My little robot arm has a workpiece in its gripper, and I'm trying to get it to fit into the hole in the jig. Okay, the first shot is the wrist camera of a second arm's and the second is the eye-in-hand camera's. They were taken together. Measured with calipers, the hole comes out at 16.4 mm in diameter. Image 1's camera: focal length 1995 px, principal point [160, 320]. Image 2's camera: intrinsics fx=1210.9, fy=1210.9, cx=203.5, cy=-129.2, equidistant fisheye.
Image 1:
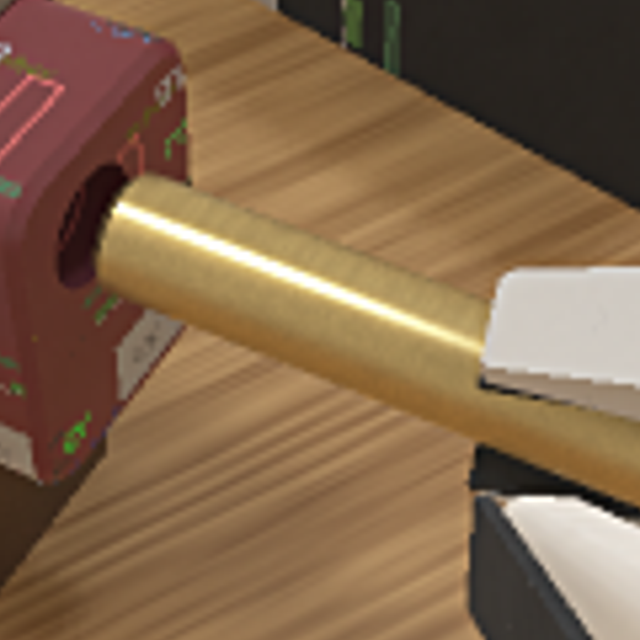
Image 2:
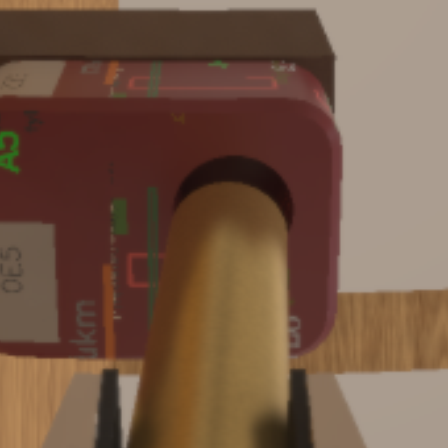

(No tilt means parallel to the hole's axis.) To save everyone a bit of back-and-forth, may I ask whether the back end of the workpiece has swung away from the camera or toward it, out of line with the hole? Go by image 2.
Away
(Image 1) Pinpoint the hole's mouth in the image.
[92, 226]
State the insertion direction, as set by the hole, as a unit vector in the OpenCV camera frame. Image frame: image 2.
[0.00, -0.10, 1.00]
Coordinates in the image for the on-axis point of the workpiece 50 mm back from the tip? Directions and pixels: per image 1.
[505, 379]
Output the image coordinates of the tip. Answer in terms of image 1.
[119, 228]
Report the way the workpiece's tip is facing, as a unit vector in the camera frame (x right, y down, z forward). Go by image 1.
[-0.88, -0.36, 0.32]
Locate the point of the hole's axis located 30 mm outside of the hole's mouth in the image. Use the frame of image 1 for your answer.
[312, 312]
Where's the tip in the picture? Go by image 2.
[228, 230]
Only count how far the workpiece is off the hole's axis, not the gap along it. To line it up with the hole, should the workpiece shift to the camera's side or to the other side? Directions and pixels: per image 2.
the camera's side
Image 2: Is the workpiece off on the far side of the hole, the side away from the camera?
Yes
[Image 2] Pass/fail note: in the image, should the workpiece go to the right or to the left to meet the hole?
To the right
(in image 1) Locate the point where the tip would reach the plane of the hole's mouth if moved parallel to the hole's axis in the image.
[100, 221]
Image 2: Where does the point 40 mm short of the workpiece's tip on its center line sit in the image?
[213, 391]
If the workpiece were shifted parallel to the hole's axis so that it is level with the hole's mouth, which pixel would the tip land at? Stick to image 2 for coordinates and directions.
[228, 223]
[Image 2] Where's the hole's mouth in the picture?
[233, 211]
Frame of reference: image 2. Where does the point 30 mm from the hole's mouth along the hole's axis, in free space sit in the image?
[239, 309]
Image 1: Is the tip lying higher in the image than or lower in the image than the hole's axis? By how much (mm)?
Higher, 0.9 mm
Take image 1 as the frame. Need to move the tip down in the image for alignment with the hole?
Yes
